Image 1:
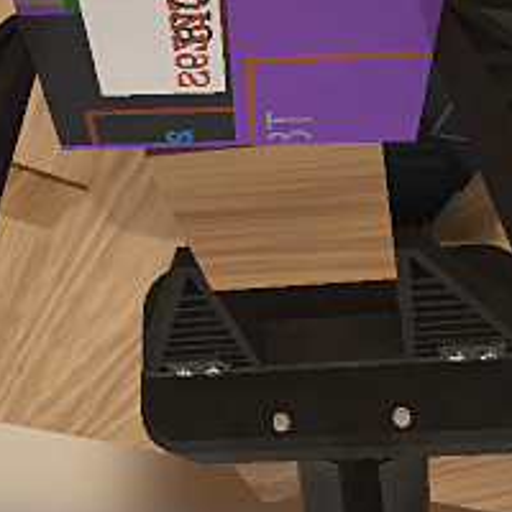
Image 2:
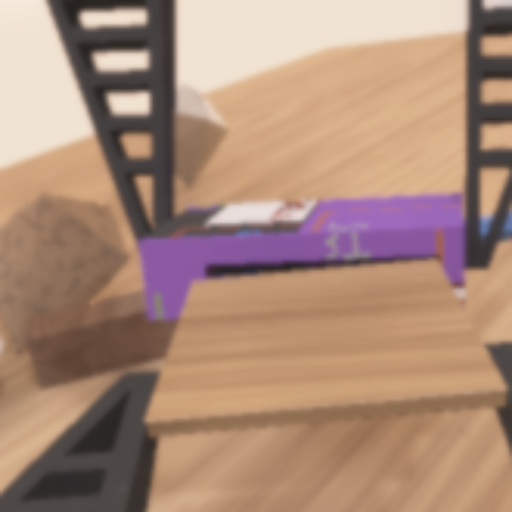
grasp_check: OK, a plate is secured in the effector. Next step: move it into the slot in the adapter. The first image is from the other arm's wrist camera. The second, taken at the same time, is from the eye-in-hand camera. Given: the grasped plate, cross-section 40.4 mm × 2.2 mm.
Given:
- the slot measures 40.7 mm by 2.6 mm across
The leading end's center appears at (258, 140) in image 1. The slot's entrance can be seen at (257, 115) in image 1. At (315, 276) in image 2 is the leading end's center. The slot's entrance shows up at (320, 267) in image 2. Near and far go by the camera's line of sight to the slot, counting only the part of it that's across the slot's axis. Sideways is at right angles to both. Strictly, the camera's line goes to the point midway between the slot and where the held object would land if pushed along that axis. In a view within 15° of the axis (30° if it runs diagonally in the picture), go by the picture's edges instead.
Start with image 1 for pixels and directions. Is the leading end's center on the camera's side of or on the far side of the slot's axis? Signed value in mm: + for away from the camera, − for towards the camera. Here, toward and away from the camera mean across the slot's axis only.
0.0
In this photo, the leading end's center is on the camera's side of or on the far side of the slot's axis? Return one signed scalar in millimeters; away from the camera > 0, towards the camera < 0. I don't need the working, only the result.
0.0
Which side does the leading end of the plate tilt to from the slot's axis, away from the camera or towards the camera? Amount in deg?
2° towards
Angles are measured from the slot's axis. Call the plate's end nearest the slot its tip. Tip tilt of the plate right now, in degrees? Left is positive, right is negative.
+9°
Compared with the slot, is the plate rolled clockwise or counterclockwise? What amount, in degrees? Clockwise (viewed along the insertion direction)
1° counterclockwise
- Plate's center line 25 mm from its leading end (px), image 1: (281, 211)
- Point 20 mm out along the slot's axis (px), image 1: (260, 183)
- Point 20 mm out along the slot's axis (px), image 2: (303, 297)
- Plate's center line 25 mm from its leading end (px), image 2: (318, 324)
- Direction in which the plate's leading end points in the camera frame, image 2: [-0.01, -0.37, 0.93]
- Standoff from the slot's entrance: 6.8 mm
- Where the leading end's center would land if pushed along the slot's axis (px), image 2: (320, 266)
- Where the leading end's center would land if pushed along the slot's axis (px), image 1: (257, 115)
